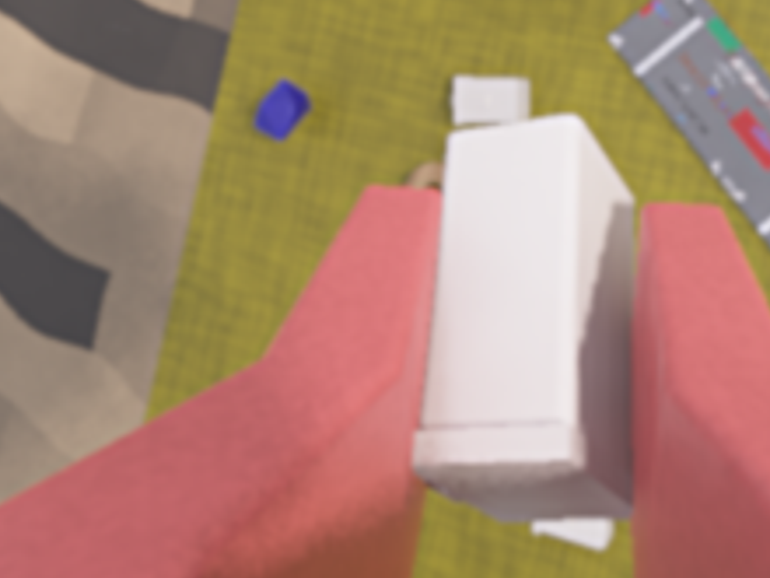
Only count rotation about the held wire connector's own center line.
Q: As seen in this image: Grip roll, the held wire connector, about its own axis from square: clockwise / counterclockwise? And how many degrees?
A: counterclockwise, 22 degrees
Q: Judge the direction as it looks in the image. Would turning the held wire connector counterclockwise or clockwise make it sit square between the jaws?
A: clockwise
